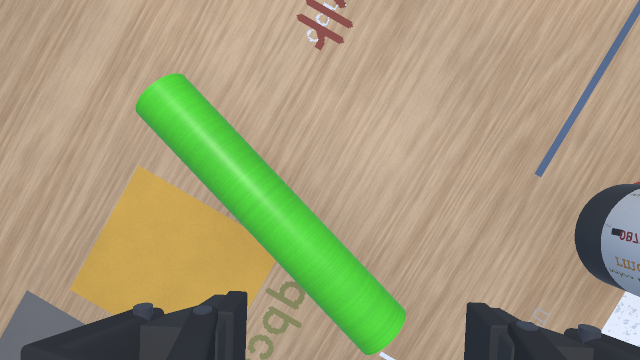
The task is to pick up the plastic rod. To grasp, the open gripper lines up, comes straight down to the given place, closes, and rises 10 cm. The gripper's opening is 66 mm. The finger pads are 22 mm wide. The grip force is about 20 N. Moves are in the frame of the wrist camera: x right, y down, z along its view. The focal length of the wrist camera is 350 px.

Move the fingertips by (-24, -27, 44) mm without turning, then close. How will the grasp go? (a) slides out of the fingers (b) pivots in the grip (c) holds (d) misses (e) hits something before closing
c
